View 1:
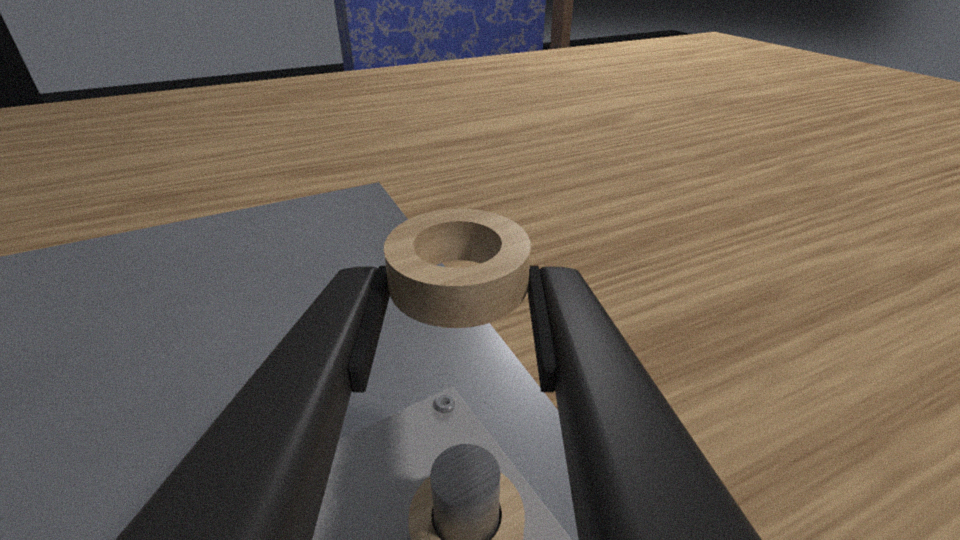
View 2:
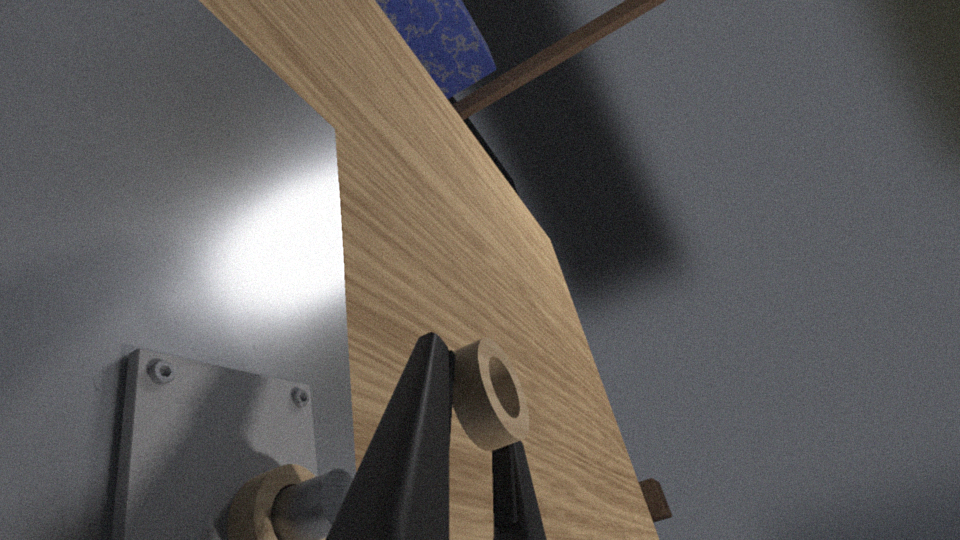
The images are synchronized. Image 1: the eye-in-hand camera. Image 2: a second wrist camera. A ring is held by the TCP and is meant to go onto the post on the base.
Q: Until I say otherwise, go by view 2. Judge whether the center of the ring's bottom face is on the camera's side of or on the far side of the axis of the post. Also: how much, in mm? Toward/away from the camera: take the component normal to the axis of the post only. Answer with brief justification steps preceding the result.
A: View 2: leading end at (473, 399), post at (341, 498)
View 1: leading end at (458, 283), post at (465, 473)
Let g be the gap along the axis, d the offset away from view 2's camera, and s the offset downward in view 2
s ≈ -10.7 mm
In view 2 it looks 34.8 mm out along the axis: 0.78 g + 0.63 d + 0.03 s = 34.8
In view 1 it looks -0.1 mm across the axis (right is positive): 0.73 d + 0.69 s = -0.1
Solving: g = 37.0 mm, d = 10.0 mm
Answer: far side, 10.0 mm
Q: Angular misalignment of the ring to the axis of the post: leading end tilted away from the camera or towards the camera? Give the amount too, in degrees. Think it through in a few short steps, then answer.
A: If it were straight, the ring would be seen about 67° from end-on
It's seen about 67° from end-on
Its rear end leans 67 - 67 = 0°
Answer: 0 degrees
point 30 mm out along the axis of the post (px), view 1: (461, 368)
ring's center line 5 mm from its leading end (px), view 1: (458, 261)
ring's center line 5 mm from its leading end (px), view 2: (490, 392)
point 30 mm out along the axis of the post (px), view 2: (445, 460)
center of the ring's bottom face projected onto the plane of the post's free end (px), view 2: (353, 447)
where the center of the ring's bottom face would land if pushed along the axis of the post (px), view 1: (463, 415)
